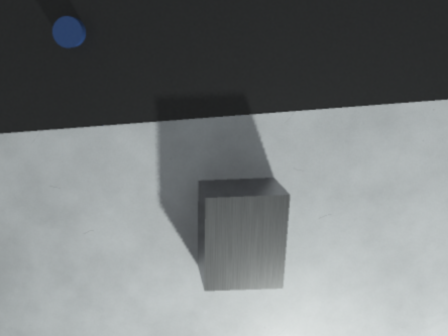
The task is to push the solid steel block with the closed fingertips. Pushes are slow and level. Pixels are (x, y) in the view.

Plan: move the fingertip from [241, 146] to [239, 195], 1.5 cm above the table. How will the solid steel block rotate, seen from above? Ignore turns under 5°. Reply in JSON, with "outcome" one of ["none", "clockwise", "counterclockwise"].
{"outcome": "none"}
